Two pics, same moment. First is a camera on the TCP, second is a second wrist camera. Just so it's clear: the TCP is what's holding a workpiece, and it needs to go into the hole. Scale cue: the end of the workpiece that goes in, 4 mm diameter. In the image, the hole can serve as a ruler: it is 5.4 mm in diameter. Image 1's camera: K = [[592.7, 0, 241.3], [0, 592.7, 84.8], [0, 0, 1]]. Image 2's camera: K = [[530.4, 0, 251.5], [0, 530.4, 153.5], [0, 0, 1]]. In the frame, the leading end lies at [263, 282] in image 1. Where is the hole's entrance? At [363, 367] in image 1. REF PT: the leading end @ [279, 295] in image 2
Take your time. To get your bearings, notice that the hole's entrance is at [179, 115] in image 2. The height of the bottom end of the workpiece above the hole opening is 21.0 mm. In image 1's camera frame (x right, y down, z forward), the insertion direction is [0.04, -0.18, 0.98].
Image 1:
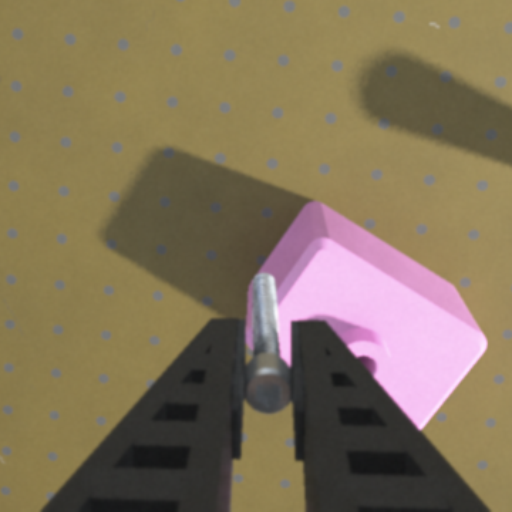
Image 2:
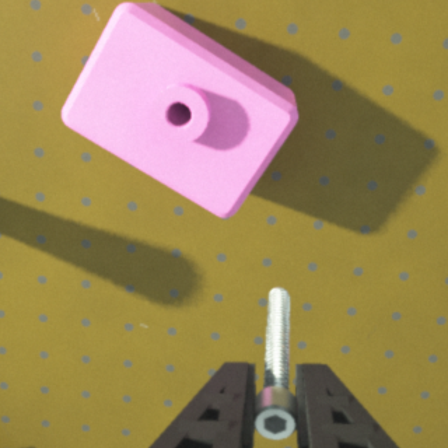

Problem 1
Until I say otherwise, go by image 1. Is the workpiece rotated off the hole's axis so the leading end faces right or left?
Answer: Left
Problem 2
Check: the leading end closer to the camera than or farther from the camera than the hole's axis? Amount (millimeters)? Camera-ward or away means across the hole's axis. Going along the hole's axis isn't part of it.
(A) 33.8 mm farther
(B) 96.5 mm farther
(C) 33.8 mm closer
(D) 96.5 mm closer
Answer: C
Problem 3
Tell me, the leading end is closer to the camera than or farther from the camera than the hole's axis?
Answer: Closer
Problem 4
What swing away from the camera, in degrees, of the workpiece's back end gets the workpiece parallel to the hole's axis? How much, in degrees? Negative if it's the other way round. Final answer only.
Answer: 3
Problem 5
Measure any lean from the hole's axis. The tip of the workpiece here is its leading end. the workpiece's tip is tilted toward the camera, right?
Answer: no
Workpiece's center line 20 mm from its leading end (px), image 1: [266, 346]
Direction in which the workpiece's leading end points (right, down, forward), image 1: [0.02, -0.12, 0.99]
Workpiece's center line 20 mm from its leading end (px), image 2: [276, 370]
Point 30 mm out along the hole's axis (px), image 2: [146, 153]
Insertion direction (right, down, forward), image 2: [0.04, -0.28, 0.96]
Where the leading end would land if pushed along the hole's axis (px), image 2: [278, 247]
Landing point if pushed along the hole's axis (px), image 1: [264, 232]
